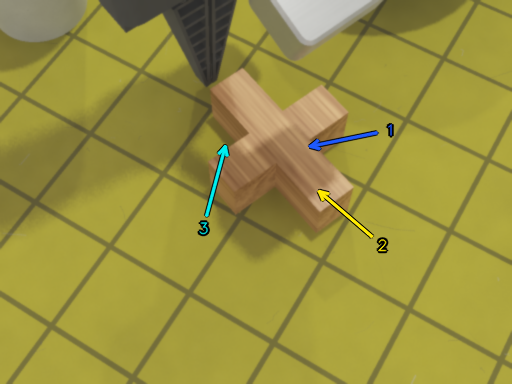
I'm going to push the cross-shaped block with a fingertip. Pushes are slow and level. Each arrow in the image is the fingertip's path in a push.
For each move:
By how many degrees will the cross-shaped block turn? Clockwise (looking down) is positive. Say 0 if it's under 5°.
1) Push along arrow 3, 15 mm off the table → 25
